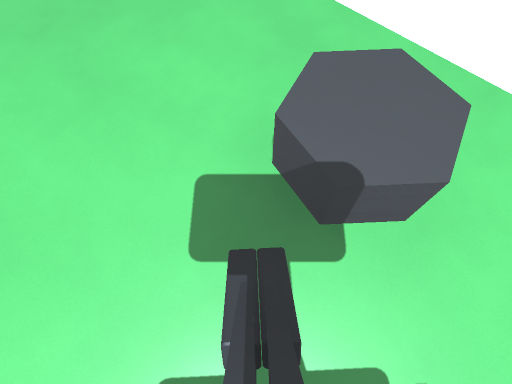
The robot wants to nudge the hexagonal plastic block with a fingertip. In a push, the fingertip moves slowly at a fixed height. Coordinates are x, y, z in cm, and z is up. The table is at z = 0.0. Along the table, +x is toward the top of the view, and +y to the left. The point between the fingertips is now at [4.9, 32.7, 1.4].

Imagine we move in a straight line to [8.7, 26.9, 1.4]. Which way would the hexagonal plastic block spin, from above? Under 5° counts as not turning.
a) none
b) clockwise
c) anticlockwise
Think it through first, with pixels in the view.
The push goes from [257, 259] to [398, 169].
In the view, it goes mostly right.
The center of mass is at [360, 137]. Projected to the push's height, it's at [357, 142].
The push's line passes below the center of mass.
Pushing right, below the center of mass, turns it counterclockwise.
Answer: c
